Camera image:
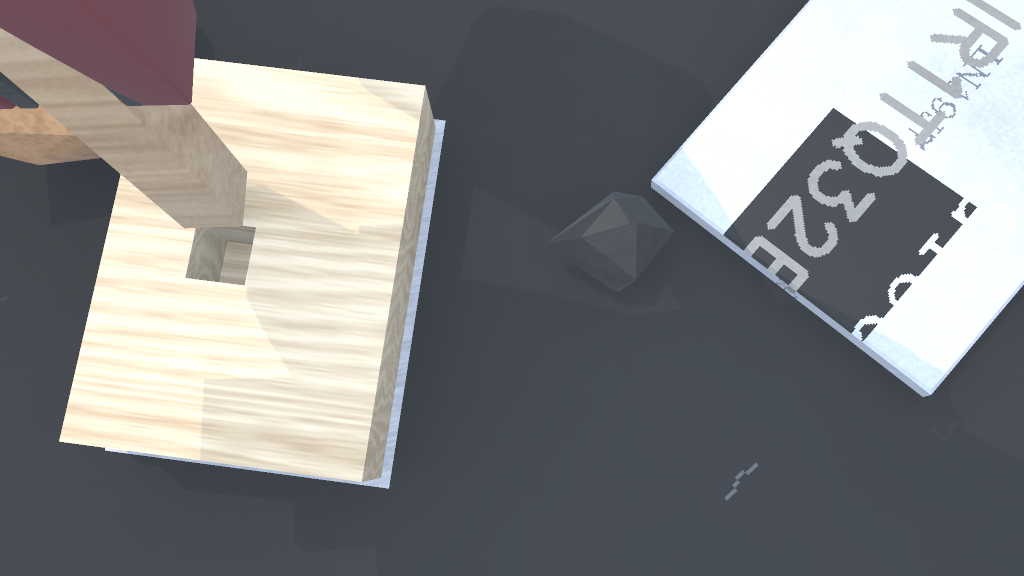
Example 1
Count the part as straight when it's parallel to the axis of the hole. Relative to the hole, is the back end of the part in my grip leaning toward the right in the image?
No
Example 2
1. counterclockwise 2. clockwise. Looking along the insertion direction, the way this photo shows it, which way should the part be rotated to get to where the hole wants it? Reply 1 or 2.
2
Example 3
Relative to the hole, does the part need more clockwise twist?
Yes.
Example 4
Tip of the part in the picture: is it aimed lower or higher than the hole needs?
lower
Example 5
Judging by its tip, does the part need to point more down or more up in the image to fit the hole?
up
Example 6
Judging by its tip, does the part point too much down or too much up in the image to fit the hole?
down
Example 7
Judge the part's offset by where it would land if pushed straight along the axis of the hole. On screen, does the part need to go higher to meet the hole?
No
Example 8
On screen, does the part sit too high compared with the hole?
Yes
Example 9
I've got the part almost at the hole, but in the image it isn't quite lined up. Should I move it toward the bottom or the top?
bottom
